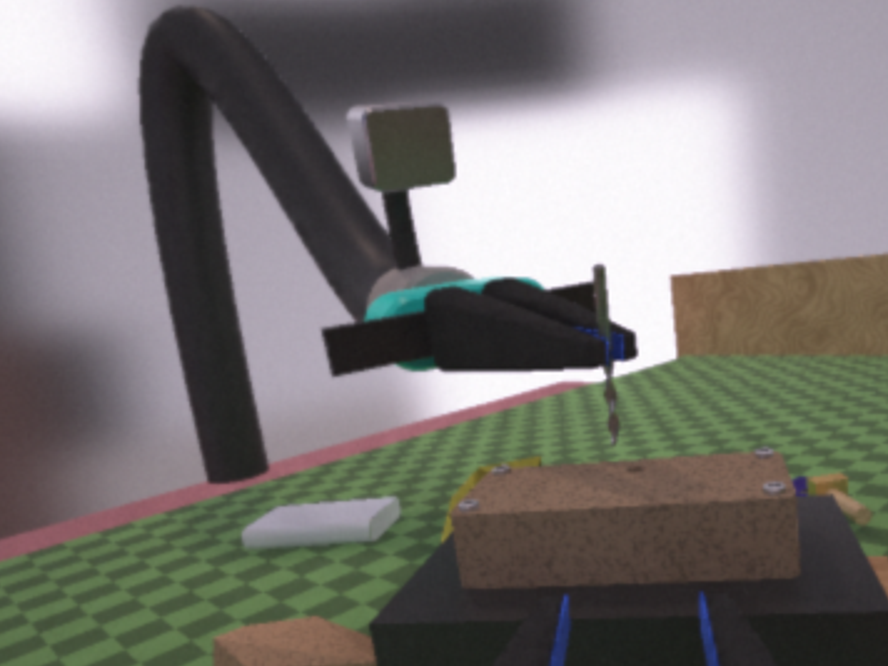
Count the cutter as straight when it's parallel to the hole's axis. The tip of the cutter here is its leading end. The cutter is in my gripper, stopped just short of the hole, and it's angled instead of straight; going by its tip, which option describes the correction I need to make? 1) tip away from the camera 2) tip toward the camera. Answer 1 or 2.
2

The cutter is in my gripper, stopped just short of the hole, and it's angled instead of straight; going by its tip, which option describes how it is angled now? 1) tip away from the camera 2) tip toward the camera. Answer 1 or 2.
1

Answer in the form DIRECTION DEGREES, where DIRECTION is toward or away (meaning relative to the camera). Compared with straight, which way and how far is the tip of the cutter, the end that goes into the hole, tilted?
away 15

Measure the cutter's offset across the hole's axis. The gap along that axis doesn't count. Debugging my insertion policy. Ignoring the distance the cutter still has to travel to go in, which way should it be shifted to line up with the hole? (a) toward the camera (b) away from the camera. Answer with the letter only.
a

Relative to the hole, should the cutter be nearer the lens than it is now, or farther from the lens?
Nearer

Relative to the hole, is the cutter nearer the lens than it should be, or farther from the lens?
Farther

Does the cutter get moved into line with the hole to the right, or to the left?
right
